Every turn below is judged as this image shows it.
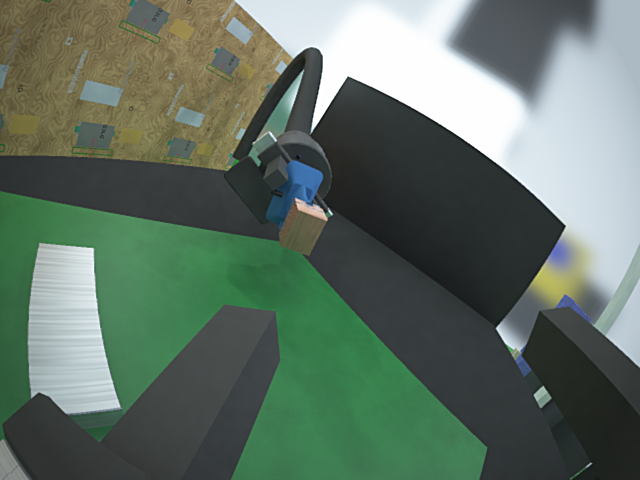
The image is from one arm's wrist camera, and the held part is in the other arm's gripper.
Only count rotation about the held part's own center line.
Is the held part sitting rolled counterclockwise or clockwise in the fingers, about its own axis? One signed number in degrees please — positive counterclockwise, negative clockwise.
29
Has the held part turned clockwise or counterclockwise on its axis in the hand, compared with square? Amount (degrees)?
Counterclockwise, 29°
